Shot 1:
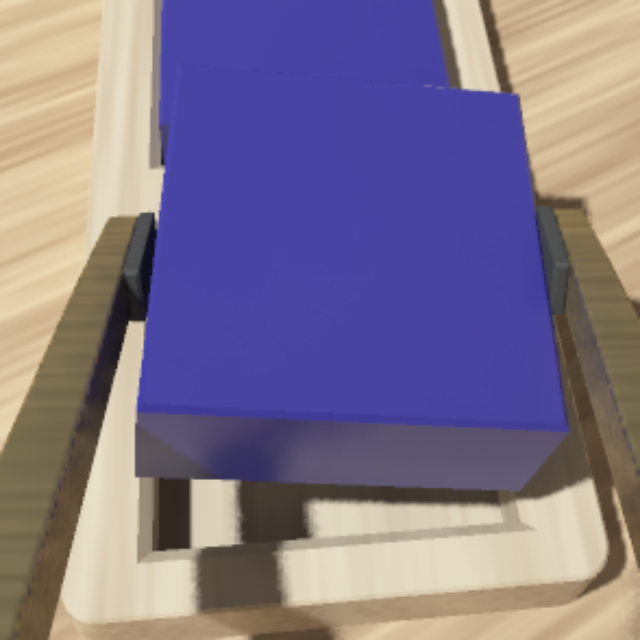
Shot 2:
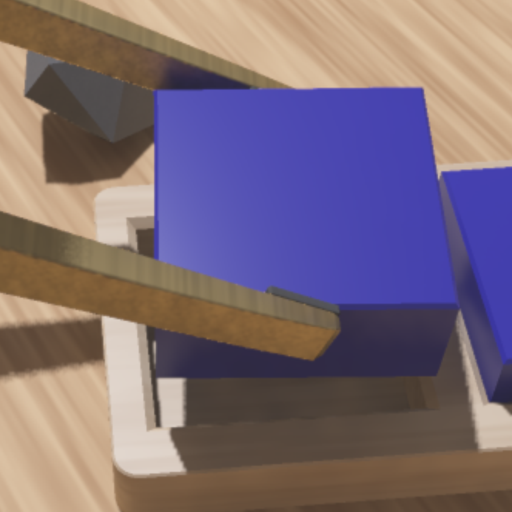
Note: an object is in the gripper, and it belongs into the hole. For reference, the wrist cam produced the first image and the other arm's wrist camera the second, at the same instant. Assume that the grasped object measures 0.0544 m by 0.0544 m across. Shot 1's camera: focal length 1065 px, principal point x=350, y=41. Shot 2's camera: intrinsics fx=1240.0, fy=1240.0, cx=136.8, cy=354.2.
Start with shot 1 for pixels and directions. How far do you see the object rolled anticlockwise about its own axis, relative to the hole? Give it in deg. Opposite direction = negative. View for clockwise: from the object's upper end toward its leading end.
-5
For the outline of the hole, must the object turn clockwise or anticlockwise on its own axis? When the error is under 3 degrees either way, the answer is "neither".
anticlockwise
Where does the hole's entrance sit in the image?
x=325, y=355
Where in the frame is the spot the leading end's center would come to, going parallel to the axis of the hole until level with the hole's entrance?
x=326, y=343
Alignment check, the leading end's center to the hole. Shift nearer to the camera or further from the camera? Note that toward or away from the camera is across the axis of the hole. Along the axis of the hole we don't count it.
nearer
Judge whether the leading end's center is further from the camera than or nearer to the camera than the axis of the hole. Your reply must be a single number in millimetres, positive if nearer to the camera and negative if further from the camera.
-2.0
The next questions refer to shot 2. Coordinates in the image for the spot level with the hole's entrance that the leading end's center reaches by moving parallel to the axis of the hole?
x=282, y=307
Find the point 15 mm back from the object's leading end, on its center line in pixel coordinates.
x=293, y=221
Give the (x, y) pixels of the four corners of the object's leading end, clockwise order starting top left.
x=158, y=171, x=401, y=168, x=431, y=375, x=160, y=377
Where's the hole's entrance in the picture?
x=273, y=307
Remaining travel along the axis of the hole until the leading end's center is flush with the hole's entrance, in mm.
13.1 mm
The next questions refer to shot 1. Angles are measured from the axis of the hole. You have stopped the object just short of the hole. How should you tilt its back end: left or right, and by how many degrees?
Left, 5°
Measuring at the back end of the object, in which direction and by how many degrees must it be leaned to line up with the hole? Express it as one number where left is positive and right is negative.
+5°
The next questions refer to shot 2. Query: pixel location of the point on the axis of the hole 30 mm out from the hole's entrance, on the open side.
x=283, y=209
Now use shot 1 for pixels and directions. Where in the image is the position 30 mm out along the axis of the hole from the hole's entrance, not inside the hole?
x=335, y=266
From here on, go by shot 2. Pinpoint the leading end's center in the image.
x=287, y=267
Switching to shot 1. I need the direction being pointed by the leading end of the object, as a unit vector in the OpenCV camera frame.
[-0.16, 0.64, 0.75]
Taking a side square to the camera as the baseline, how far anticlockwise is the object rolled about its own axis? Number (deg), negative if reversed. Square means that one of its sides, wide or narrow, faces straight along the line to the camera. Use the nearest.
16
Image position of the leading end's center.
x=330, y=307
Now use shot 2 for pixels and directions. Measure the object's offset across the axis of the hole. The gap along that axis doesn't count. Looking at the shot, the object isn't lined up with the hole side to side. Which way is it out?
Right
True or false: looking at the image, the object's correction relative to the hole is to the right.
False
